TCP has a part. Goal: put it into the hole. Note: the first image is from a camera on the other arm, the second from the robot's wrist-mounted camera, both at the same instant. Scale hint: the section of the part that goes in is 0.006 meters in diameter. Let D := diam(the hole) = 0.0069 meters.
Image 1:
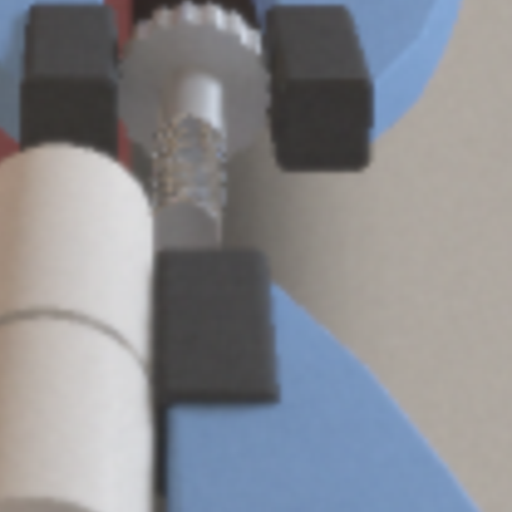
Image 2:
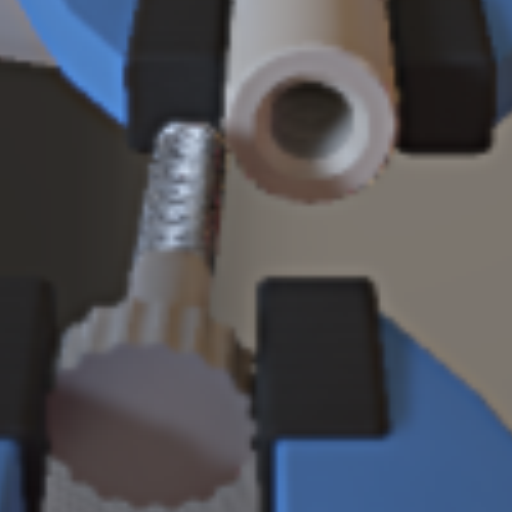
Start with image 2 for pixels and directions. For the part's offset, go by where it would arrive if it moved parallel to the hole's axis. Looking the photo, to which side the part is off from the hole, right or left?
Left
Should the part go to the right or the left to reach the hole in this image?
The right
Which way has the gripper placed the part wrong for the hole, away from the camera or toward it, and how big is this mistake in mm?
Away from the camera, 2 mm.
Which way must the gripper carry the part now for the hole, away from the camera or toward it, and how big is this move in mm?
Toward the camera, 2 mm.
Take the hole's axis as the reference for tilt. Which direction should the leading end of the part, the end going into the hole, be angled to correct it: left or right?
left
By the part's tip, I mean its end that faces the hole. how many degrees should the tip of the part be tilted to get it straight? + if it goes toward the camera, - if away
-7°
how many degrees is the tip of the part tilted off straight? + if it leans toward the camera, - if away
+7°
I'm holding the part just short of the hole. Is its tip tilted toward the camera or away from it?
Toward the camera.
